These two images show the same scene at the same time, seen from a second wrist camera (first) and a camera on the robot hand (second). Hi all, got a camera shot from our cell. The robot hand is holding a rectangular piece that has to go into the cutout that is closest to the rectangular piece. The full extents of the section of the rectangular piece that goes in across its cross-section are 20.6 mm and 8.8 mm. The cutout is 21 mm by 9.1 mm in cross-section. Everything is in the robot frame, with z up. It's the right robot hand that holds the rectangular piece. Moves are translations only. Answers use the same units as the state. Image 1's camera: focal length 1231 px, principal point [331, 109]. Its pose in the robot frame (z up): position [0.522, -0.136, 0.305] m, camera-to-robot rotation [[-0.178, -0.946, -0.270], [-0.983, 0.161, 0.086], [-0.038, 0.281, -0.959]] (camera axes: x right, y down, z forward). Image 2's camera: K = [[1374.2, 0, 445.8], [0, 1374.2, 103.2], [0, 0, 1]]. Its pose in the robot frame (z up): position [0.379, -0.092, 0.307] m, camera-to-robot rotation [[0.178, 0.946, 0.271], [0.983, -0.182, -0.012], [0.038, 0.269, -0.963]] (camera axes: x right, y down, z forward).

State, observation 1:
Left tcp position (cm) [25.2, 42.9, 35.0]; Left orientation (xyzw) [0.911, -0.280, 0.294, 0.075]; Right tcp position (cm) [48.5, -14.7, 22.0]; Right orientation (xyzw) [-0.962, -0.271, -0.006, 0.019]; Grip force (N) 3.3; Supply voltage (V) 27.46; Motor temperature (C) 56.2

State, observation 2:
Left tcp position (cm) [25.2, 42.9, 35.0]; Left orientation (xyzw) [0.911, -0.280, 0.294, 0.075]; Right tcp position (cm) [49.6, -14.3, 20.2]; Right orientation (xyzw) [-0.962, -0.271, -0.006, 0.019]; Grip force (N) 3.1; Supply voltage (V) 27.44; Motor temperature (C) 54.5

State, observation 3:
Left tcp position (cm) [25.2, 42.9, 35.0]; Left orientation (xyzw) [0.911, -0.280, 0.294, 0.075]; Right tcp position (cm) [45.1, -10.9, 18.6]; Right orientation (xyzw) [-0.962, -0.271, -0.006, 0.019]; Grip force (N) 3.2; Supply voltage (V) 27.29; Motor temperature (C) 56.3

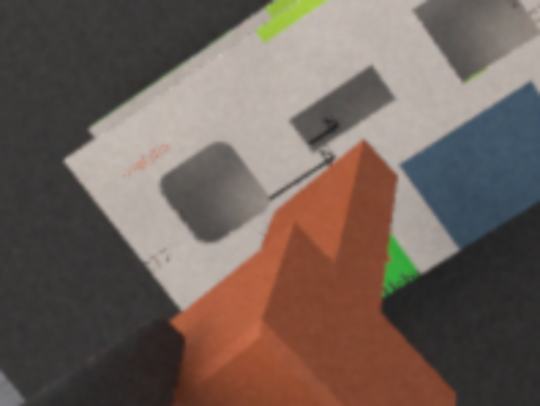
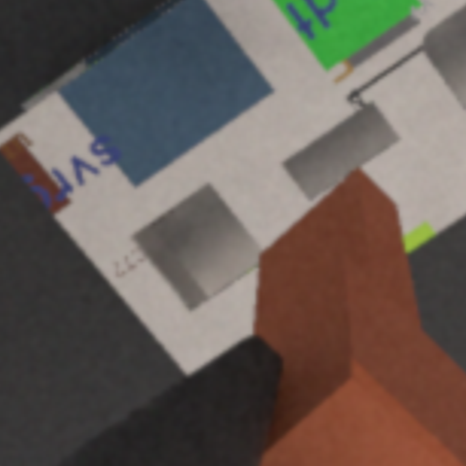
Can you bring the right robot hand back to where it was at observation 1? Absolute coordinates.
[48.5, -14.7, 22.0]
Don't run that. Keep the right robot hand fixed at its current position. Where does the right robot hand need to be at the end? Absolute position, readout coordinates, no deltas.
[45.1, -10.9, 18.6]
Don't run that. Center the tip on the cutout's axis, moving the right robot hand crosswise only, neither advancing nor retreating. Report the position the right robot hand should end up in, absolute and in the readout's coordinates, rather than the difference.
[45.3, -10.9, 18.6]
